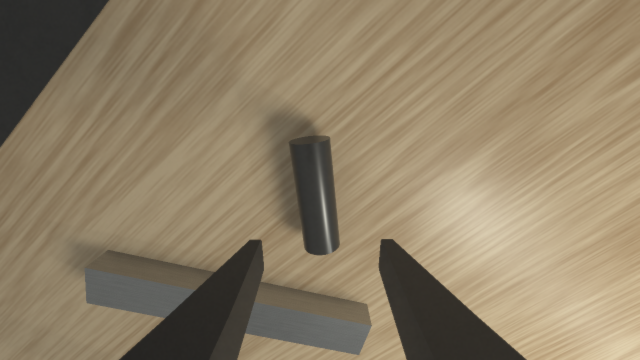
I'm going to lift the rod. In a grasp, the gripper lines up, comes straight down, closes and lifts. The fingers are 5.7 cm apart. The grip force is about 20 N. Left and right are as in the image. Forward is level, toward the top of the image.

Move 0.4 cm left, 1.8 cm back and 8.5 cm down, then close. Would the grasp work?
Yes.

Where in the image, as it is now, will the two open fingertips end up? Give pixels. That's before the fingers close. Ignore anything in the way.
[281, 209] and [350, 209]

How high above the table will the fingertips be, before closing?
1.9 cm
